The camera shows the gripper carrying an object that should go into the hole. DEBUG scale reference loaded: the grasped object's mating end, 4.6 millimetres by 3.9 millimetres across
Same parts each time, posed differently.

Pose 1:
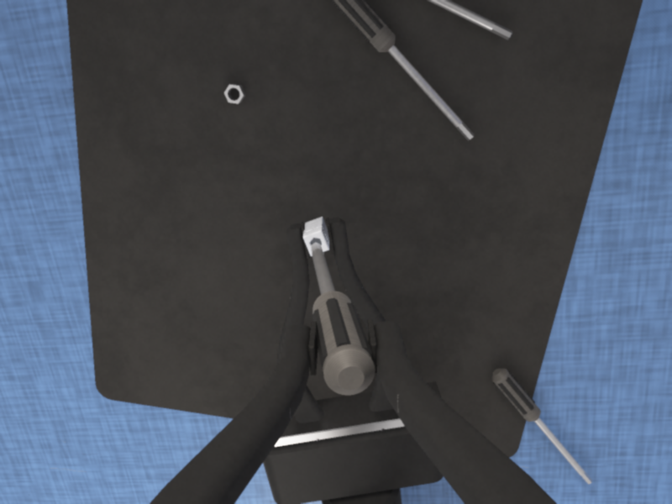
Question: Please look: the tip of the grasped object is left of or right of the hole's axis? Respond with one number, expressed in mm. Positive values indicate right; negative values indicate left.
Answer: 0.1

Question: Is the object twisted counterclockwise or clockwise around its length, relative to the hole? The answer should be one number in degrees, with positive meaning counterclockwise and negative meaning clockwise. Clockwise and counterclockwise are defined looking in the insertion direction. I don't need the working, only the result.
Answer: -18

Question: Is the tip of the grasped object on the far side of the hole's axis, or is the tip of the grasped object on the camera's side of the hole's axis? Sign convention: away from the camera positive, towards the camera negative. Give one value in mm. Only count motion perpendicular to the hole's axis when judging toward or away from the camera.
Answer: -0.1

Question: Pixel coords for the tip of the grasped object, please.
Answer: [315, 247]

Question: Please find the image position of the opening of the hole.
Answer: [316, 243]

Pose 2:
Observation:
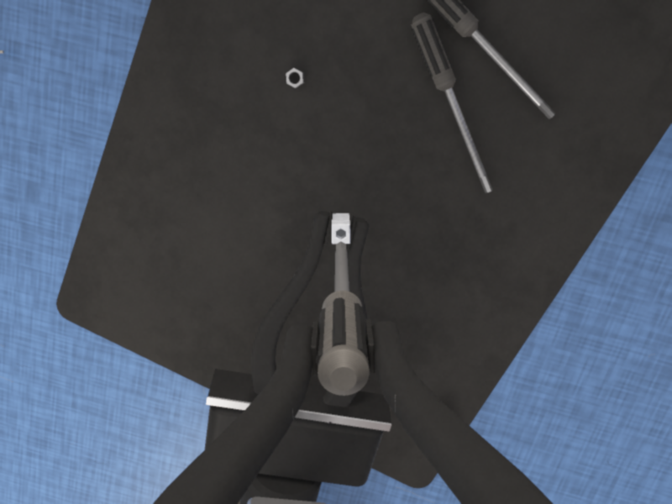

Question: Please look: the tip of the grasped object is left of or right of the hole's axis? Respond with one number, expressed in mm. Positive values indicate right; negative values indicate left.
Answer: 0.0

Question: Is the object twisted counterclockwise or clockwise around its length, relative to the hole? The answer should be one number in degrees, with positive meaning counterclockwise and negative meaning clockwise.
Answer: 1

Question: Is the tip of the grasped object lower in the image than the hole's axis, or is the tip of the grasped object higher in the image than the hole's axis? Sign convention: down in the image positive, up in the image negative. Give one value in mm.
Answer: -1.3

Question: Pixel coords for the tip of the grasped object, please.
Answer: [341, 246]

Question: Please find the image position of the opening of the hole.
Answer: [340, 234]

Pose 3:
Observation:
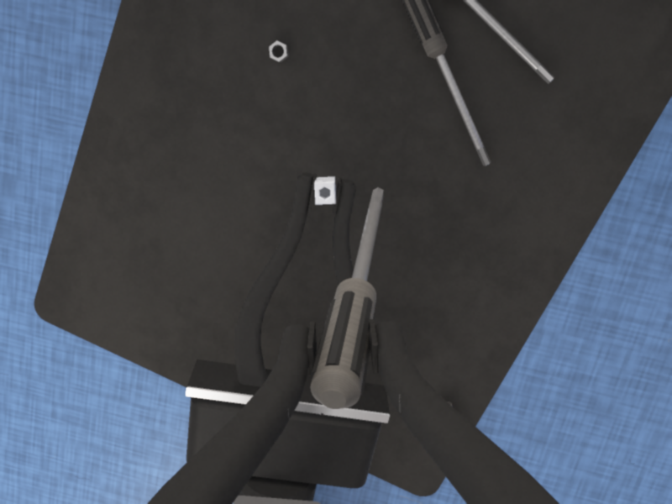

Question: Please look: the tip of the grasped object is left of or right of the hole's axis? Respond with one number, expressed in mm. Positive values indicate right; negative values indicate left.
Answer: 20.6

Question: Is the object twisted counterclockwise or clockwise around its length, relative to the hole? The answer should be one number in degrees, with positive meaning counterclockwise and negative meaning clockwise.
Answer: 0

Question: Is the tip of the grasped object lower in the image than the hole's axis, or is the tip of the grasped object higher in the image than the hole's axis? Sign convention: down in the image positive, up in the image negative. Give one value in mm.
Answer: -1.8

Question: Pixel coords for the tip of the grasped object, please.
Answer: [378, 192]

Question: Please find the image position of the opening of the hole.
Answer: [324, 193]

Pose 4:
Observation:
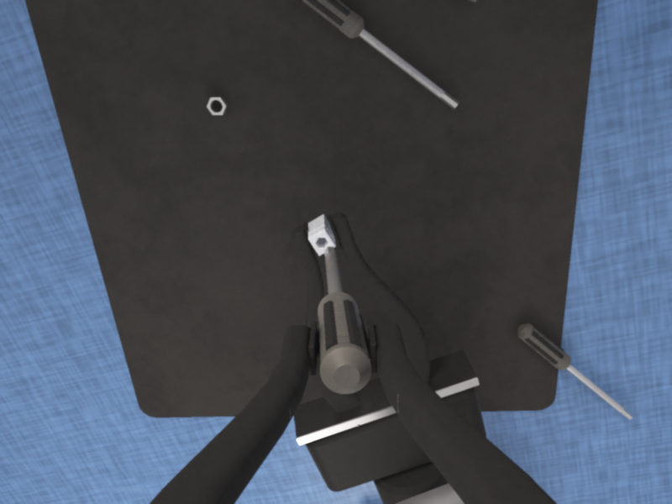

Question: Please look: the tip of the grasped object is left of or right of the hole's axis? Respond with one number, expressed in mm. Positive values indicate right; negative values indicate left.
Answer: 3.0

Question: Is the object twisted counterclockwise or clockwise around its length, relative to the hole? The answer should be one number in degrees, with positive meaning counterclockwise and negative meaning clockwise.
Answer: -5

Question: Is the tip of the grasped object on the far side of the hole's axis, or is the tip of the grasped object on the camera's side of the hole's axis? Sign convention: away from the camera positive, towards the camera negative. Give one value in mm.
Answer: 0.0

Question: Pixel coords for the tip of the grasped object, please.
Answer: [330, 251]

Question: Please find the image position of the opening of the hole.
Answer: [322, 243]

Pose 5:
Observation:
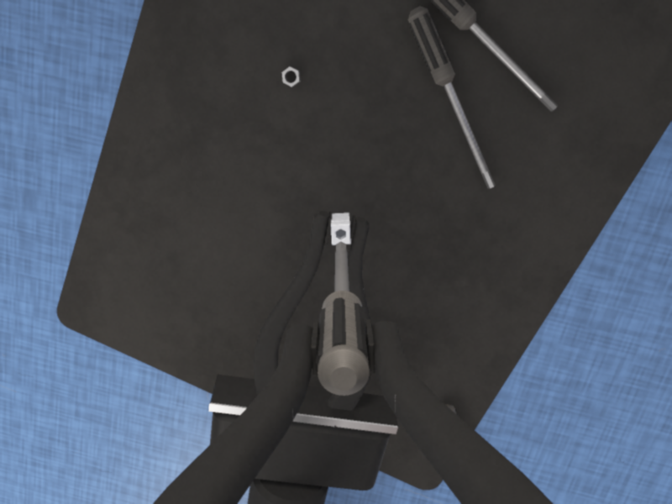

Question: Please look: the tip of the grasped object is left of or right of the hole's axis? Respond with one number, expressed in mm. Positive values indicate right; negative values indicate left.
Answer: 0.0

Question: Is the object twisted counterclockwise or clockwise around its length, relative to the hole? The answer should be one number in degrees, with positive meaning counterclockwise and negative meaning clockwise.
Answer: 0

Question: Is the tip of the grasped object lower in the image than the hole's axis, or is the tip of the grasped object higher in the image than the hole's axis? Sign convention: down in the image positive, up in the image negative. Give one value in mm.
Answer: 0.0

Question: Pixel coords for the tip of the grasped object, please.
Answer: [341, 246]

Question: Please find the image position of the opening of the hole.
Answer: [340, 234]

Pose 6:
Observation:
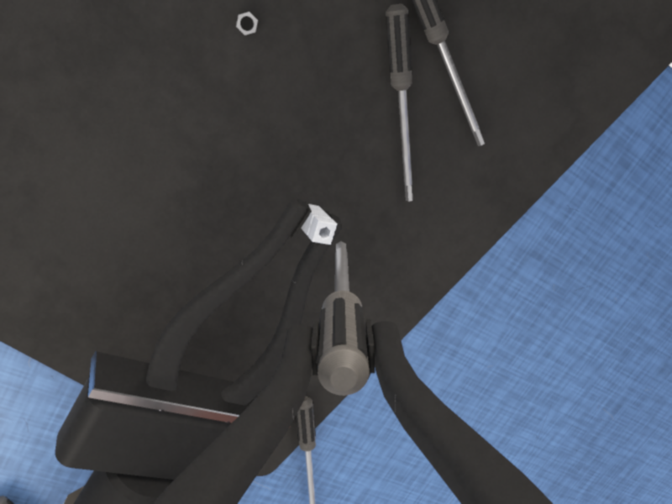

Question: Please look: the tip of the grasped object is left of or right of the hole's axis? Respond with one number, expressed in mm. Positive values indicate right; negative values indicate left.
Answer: 5.9

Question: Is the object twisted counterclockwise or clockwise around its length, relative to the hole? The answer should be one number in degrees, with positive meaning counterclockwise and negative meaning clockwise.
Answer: 19

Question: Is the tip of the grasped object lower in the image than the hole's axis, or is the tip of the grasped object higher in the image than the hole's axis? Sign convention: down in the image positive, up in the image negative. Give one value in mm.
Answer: 5.6

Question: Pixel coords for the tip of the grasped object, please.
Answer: [341, 246]

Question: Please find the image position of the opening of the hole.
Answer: [325, 233]

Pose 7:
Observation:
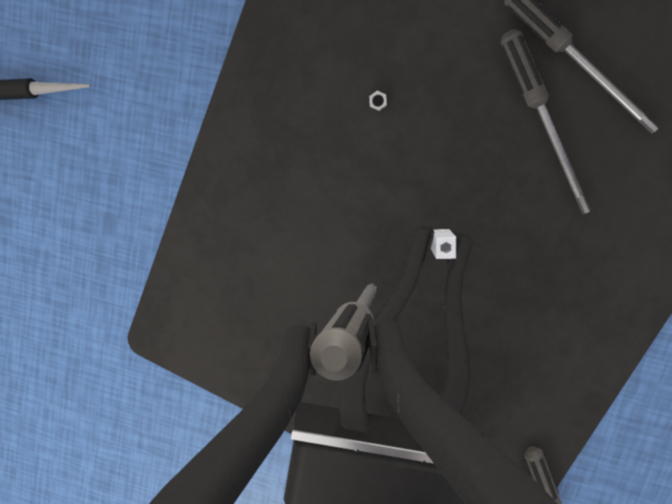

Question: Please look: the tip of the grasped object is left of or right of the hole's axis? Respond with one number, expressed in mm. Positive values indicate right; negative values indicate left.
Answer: -30.3

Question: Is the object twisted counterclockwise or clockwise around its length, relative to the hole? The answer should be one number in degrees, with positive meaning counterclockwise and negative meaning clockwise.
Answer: -12

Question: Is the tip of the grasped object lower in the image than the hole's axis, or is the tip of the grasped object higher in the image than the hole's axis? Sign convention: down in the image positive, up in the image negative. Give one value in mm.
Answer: 15.3

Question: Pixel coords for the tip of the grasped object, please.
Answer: [371, 289]

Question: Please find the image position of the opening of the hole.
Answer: [446, 248]
